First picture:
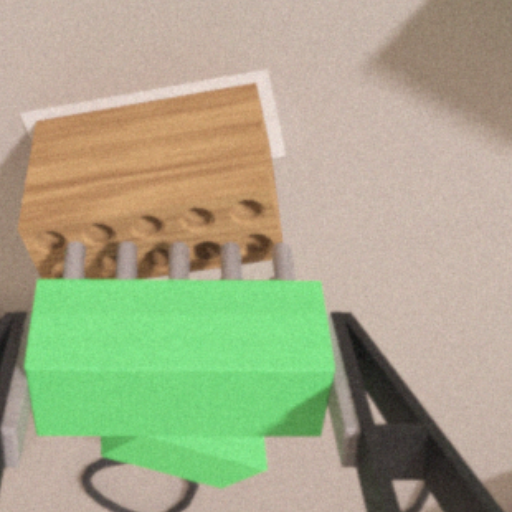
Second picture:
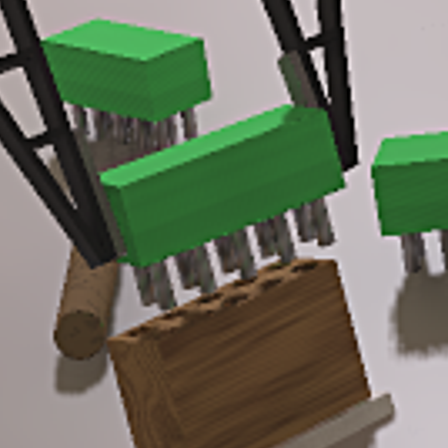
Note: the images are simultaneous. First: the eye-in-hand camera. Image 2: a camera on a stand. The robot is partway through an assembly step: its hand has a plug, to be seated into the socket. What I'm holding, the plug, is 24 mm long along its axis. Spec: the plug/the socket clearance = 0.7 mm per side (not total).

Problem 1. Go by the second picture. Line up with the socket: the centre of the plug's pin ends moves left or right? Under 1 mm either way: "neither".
Left

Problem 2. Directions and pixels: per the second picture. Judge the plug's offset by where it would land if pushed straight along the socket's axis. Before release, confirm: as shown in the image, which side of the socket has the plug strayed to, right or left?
Right

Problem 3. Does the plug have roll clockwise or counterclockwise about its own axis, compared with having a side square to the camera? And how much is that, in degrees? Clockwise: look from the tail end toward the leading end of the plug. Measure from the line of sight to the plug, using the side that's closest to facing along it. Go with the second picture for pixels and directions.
Counterclockwise, 21°

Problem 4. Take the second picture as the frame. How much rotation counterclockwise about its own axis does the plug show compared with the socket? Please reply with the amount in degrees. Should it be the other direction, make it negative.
-13

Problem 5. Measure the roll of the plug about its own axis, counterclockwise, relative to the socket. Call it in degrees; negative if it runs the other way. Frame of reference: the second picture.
-13
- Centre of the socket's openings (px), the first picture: (153, 244)
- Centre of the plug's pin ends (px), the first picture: (178, 265)
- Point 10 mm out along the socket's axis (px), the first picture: (152, 294)
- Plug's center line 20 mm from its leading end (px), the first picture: (179, 378)
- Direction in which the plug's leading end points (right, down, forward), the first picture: [0.01, -0.62, 0.79]
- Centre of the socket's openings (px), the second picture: (222, 298)
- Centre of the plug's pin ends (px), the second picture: (239, 273)
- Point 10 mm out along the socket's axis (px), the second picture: (207, 245)
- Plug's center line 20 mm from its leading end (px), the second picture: (211, 166)
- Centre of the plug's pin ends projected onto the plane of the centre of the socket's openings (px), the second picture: (244, 291)
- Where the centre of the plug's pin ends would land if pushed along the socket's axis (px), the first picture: (178, 248)
